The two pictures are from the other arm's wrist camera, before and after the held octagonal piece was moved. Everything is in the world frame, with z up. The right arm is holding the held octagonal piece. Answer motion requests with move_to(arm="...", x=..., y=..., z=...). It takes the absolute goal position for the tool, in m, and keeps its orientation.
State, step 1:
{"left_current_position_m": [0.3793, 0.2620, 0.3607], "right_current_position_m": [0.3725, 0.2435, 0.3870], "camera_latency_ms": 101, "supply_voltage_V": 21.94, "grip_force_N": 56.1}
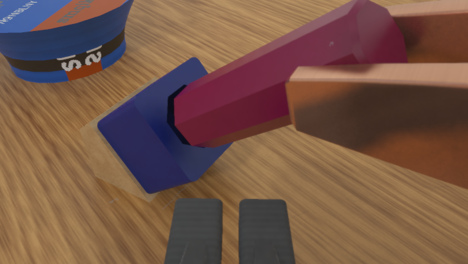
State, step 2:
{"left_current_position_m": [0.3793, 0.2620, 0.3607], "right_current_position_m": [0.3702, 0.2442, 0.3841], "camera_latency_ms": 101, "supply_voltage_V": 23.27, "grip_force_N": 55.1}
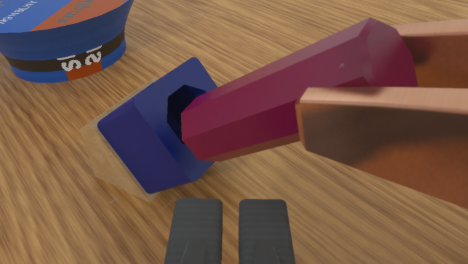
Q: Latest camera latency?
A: 101 ms
